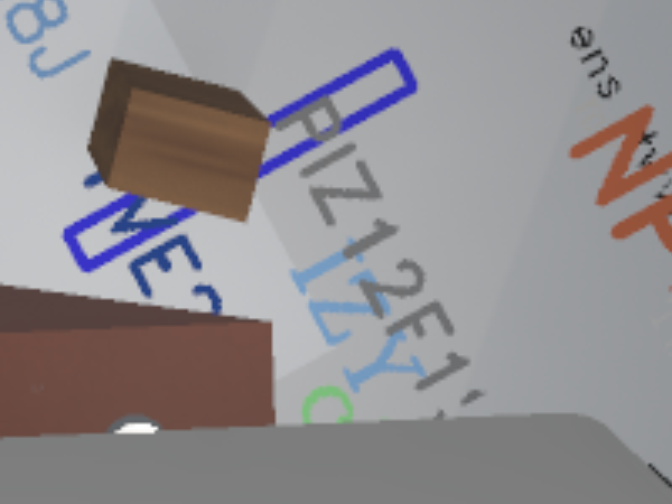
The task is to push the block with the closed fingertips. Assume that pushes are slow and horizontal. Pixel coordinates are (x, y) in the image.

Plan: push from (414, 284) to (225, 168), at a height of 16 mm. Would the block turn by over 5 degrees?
No.
